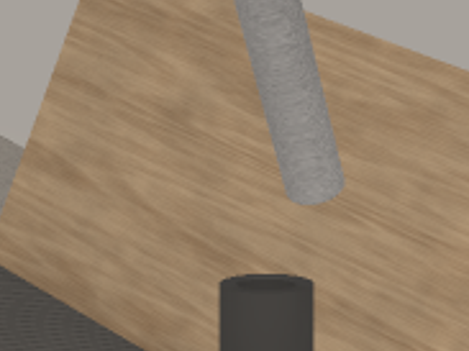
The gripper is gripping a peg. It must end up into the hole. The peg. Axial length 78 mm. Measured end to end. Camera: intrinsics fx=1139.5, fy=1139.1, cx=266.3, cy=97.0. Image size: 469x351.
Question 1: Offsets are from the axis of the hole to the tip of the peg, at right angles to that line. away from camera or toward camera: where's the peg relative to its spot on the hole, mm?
toward camera, 8.9 mm
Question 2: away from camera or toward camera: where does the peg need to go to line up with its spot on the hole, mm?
away from camera, 8.9 mm
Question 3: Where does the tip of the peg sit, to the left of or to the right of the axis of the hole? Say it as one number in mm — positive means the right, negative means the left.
7.5
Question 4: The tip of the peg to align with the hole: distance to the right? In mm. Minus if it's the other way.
-7.5
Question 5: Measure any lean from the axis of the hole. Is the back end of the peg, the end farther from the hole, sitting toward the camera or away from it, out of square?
Toward the camera
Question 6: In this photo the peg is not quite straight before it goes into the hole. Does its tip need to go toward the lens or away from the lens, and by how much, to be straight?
Toward the lens, 25°
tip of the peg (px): (316,189)
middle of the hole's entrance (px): (266,283)
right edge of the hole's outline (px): (296,283)
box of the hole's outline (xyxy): [236, 277, 296, 289]
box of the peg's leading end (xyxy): [289, 174, 342, 205]
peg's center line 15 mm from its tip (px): (293,101)
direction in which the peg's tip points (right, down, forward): [0.23, 0.87, 0.44]
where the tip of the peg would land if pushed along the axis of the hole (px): (315,295)
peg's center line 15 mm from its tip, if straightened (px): (316,87)
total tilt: 28°
